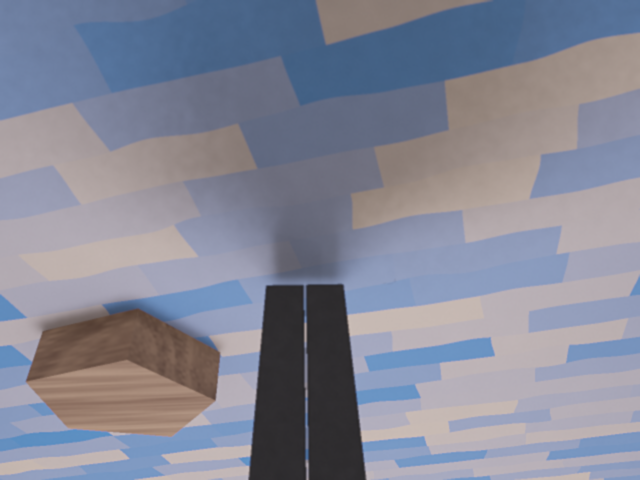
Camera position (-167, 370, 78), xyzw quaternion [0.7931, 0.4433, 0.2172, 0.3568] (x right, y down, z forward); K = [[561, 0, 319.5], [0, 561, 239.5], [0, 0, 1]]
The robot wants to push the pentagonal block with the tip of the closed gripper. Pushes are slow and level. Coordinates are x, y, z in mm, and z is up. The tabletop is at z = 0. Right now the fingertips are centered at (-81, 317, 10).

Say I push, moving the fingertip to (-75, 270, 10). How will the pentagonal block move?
It slides along with almost no turn.

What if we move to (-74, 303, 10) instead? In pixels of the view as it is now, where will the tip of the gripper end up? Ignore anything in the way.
(272, 338)

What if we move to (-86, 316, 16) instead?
(288, 318)
